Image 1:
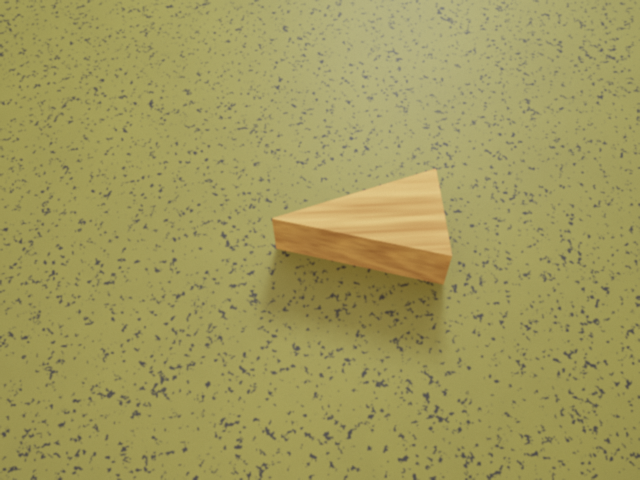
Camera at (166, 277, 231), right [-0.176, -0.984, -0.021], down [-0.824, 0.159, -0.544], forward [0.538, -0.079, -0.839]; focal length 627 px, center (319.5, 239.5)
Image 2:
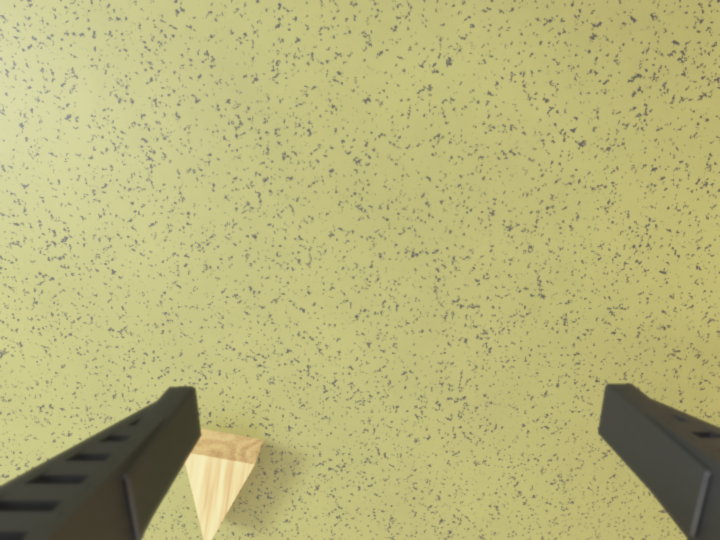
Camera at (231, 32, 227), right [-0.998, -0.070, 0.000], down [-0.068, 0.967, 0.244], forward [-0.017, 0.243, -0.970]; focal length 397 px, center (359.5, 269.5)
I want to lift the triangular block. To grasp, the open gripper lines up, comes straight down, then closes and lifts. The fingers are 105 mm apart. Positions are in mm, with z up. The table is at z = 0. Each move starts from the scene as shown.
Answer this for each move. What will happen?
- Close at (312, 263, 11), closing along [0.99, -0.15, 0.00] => It's held firmly, and lifts cleanly.
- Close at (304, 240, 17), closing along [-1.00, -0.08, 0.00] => It's held firmly, and lifts cleanly.
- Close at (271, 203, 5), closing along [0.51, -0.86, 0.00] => The fingers miss it, and close on air.
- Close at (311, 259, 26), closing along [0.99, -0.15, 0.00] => A finger catches its edge, and pushes it aside.
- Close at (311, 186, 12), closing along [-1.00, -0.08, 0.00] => The fingers miss it, and close on air.
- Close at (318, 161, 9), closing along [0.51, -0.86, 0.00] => A finger hits the triangular block on the way in.
